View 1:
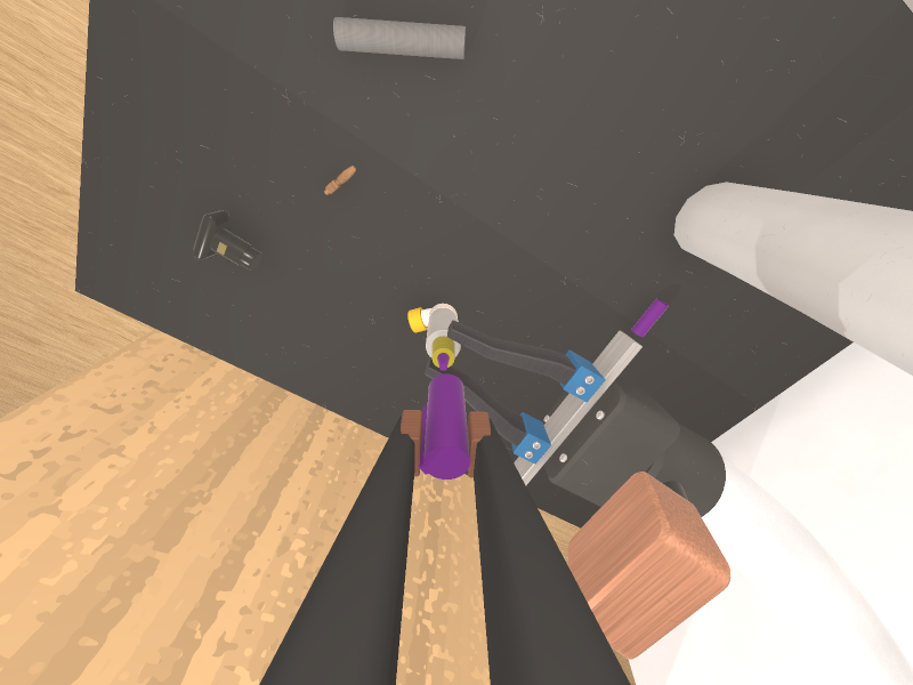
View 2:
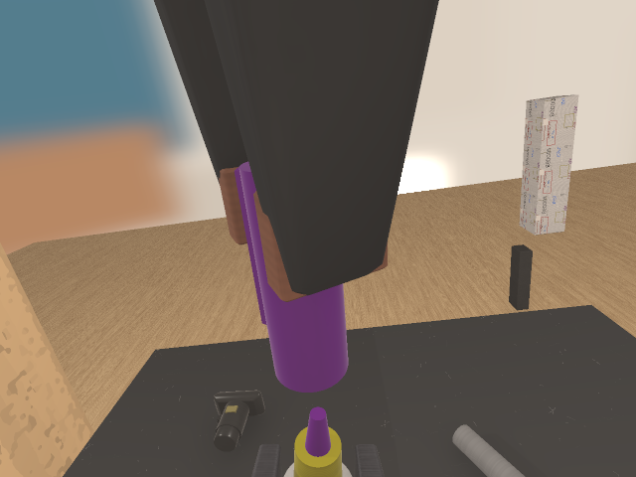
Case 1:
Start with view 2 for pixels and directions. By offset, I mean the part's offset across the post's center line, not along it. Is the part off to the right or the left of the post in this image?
The left

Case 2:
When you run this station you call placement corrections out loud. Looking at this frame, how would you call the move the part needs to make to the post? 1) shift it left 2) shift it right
2

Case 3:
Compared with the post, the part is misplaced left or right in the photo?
Left

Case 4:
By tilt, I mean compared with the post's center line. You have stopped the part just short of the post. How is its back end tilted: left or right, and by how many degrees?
Left, 5.0°

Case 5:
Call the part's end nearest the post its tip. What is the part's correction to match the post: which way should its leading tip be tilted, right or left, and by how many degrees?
Left, 5.0 degrees

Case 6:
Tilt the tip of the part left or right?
Left

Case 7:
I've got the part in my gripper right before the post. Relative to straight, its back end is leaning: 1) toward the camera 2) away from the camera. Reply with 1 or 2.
1

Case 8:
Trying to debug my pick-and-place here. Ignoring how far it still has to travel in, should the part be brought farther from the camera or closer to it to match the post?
Farther

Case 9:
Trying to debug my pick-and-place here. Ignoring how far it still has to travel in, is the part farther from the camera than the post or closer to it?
Closer
